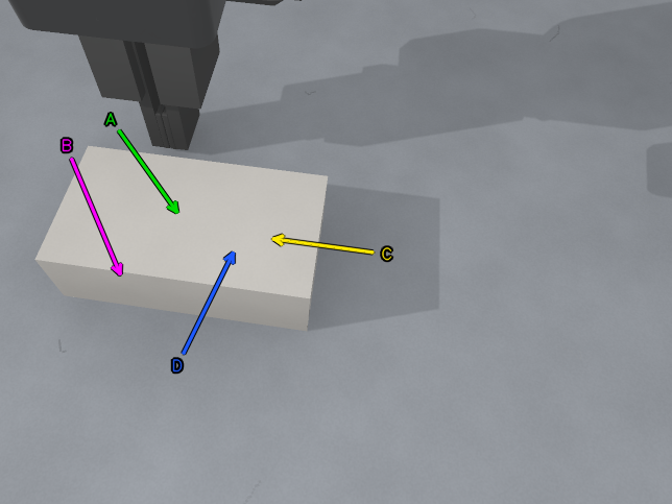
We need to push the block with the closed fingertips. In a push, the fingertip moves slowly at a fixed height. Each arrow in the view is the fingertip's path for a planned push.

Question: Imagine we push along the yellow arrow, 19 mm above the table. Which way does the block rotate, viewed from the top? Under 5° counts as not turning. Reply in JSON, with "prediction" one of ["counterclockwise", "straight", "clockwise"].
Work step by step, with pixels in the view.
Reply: The push goes from [372, 252] to [273, 238].
In the view, it goes mostly left.
The center of mass is at [195, 236]. Projected to the push's height, it's at [192, 227].
The push's line passes through the center of mass.
Pushing left, through the center of mass, slides it with almost no turn.
Answer: {"prediction": "straight"}
